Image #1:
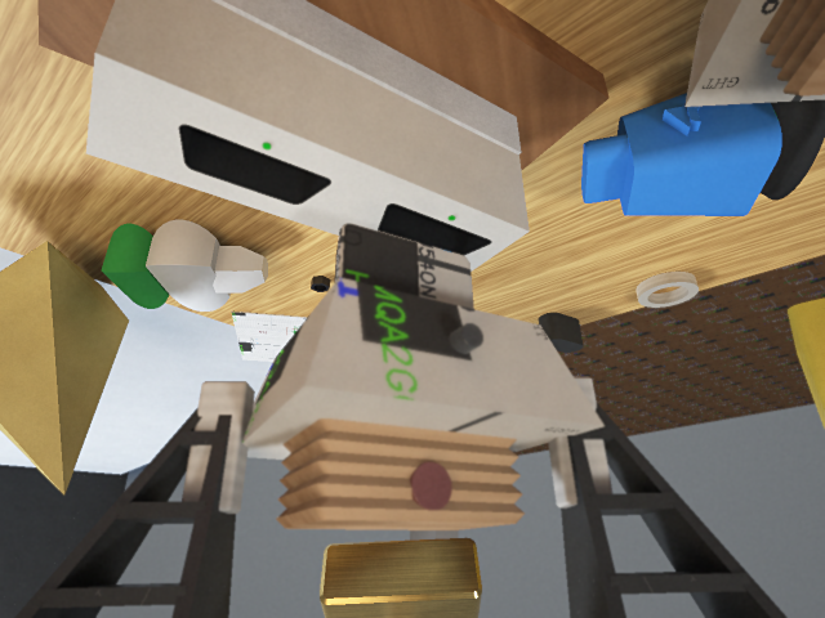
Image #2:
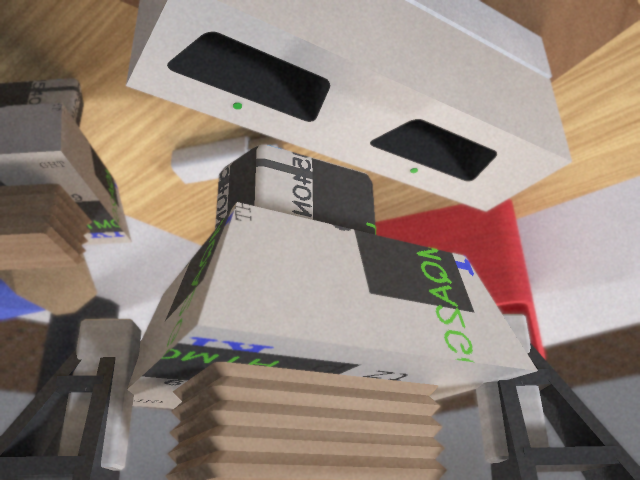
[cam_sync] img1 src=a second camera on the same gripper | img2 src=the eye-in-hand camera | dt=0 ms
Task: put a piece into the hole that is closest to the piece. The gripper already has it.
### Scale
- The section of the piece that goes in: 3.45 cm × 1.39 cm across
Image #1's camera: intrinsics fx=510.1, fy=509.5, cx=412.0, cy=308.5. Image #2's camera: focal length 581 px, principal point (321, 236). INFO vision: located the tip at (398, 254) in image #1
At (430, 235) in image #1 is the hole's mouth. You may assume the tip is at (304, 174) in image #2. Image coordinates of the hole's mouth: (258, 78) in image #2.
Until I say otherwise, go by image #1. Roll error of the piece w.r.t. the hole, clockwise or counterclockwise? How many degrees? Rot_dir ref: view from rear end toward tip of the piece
counterclockwise, 4°
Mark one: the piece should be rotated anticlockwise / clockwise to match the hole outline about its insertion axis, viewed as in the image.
clockwise
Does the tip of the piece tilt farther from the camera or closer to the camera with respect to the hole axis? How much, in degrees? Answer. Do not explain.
farther, 1°
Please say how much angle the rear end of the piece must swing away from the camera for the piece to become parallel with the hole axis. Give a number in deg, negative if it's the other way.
1
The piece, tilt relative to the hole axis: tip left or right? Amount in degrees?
0°
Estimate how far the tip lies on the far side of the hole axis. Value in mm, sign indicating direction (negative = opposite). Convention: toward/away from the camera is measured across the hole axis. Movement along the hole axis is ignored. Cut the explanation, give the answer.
-14.1
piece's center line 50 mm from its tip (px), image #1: (400, 462)
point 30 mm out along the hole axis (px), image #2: (254, 203)
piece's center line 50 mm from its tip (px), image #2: (305, 412)
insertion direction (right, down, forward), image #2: [-0.03, -0.89, 0.46]
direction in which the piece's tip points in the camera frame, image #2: [-0.02, -0.89, 0.45]
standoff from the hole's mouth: 14.9 mm
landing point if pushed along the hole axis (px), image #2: (303, 120)
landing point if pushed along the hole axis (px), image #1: (398, 205)
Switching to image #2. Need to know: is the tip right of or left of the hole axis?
right
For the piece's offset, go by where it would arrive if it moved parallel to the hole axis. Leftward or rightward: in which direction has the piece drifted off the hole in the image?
Rightward
